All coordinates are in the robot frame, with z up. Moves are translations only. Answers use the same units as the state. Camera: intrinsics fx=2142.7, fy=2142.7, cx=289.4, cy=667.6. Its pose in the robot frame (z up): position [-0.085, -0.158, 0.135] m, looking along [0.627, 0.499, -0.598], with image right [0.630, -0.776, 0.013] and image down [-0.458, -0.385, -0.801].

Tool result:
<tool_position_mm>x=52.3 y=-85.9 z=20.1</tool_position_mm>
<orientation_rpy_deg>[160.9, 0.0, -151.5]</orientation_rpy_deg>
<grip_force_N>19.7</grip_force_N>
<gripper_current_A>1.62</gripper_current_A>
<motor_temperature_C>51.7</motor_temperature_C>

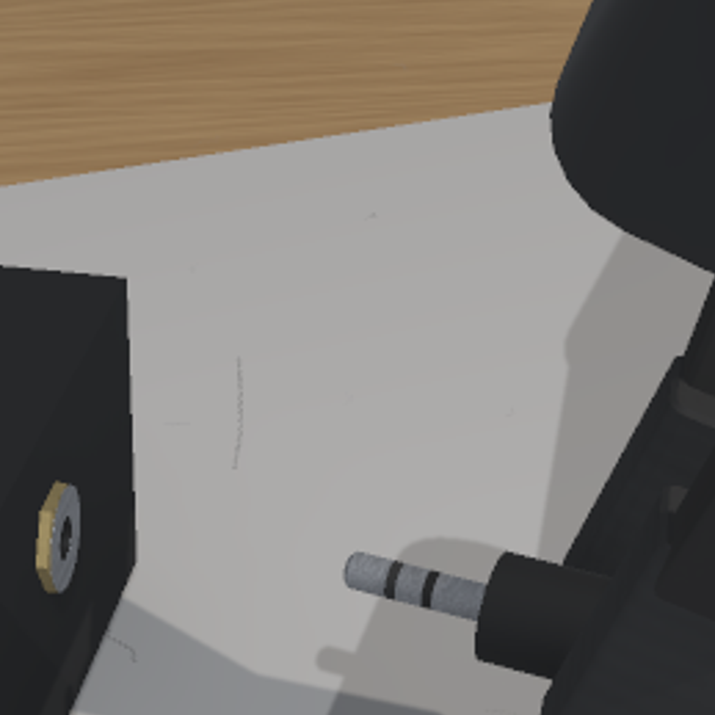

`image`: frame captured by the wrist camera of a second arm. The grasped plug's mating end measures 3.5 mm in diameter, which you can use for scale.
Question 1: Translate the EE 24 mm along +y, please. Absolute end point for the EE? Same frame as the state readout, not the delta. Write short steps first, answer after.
Now at x=52.3 y=-85.9 z=20.1
Move by x=0.0 y=24.0 z=0.0
x: 52.3 + 0.0 = 52.3
y: -85.9 + 24.0 = -61.9
z: 20.1 + 0.0 = 20.1
=> x=52.3 y=-61.9 z=20.1
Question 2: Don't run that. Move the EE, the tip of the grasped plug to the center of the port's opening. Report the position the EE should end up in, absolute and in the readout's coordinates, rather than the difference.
x=39.5 y=-62.4 z=19.8
